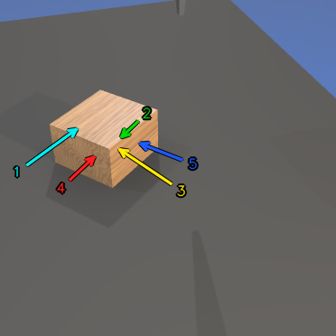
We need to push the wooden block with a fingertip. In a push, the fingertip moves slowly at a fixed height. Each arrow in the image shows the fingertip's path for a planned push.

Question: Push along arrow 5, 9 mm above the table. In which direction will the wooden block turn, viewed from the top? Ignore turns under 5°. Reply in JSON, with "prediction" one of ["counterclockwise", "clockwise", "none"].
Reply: {"prediction": "counterclockwise"}
